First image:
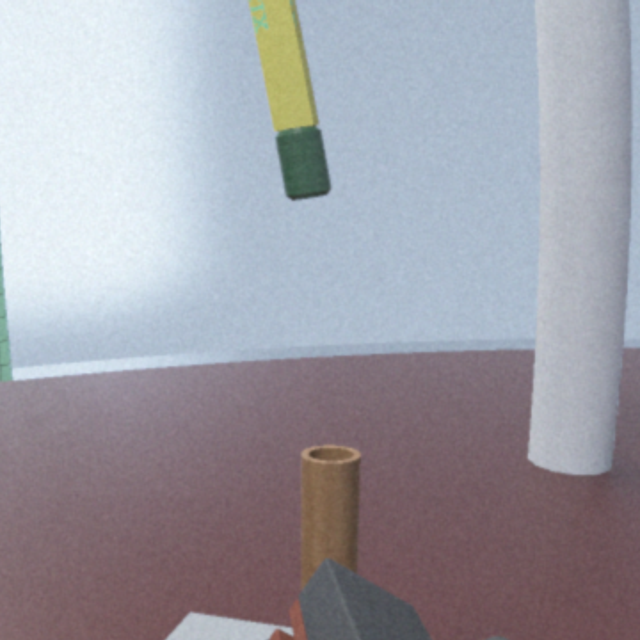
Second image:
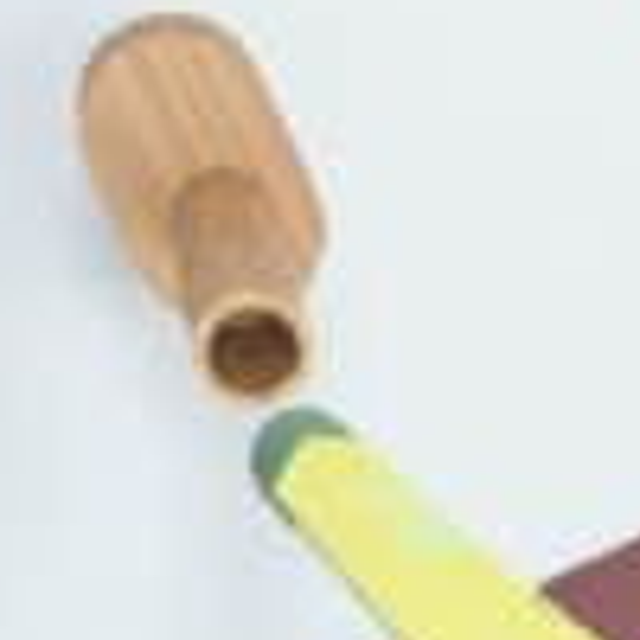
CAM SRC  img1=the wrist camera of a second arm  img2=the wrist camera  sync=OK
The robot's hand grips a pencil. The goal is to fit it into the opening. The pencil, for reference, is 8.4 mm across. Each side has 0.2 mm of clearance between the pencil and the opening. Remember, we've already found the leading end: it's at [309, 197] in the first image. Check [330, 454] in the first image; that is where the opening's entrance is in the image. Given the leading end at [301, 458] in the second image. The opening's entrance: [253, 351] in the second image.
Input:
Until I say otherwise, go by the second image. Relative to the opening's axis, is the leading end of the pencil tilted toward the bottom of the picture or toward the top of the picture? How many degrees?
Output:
7° down
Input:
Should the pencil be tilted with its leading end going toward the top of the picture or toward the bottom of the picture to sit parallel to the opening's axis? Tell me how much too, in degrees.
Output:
7° up
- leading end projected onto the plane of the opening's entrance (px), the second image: [261, 304]
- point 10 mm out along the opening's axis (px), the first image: [331, 403]
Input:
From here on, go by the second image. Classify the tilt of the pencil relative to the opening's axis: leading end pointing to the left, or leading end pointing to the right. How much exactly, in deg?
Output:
6° left
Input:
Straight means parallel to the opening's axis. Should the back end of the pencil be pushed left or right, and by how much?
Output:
Left, 6°
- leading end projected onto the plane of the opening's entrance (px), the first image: [312, 458]
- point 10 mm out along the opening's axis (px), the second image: [259, 380]
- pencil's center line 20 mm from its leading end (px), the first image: [289, 89]
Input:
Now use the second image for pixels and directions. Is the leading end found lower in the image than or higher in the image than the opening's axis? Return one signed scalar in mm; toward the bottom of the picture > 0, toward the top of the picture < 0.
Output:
-5
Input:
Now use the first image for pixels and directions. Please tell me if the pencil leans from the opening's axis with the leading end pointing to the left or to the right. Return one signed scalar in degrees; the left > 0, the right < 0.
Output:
-9
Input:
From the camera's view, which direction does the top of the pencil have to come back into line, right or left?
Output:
Right
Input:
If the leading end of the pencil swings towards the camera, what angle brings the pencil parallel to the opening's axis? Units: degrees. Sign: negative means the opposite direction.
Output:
2
